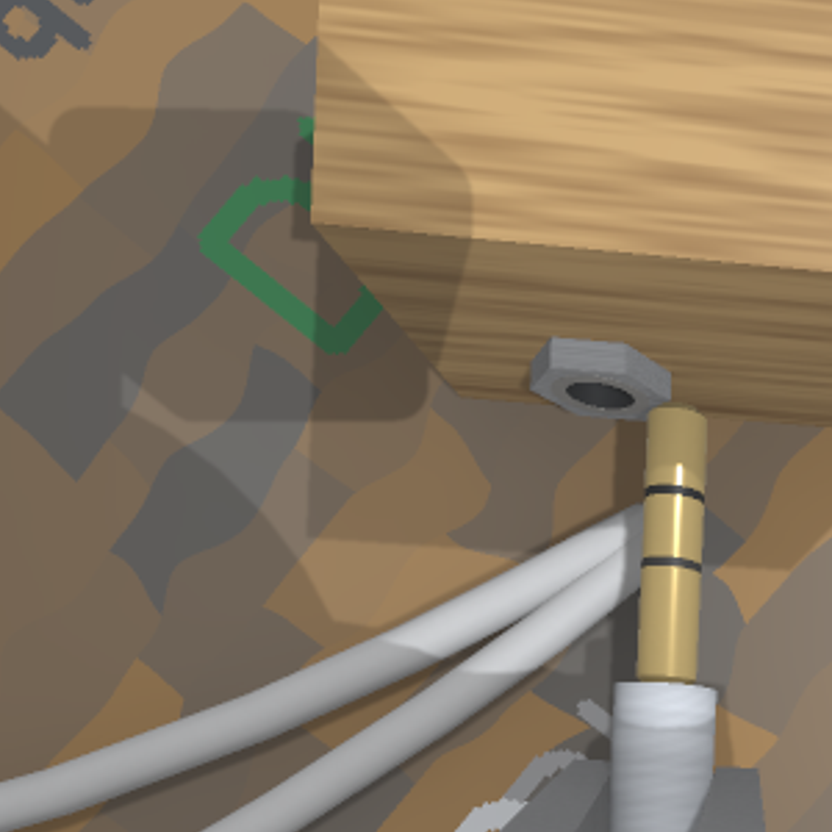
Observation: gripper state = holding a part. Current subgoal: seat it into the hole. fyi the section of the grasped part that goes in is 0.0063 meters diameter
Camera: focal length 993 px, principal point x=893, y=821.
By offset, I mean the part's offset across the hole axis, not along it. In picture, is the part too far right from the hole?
Yes
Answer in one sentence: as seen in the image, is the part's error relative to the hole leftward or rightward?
Its error is rightward.
